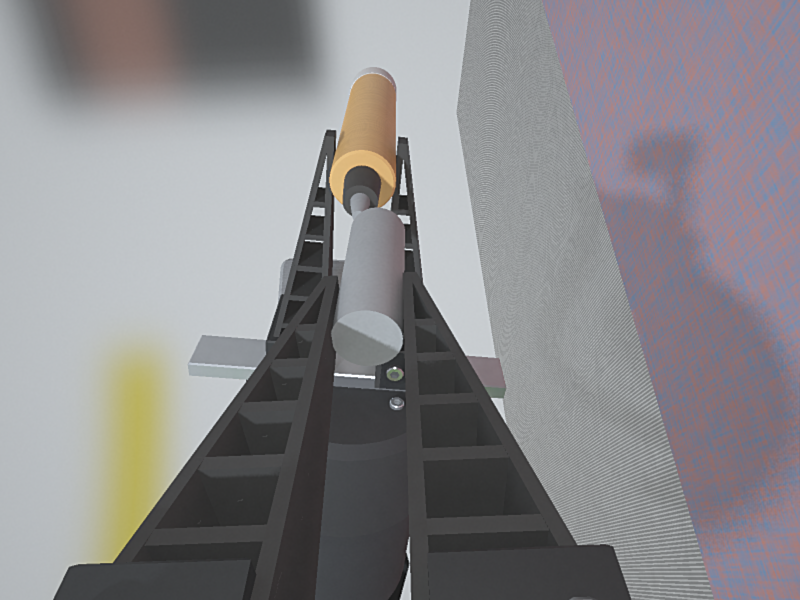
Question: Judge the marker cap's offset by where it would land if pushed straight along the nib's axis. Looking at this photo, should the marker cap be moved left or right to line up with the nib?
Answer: It should be moved left.

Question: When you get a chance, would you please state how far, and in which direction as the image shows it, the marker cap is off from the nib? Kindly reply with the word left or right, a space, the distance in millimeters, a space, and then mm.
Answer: right 4.9 mm

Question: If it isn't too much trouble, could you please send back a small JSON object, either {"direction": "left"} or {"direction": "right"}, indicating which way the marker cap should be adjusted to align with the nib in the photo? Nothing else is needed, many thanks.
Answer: {"direction": "left"}

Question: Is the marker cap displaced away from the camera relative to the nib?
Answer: Yes

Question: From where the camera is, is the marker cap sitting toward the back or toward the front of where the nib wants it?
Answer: back

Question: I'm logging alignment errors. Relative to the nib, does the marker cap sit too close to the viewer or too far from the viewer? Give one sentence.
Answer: It sits too far from the viewer.
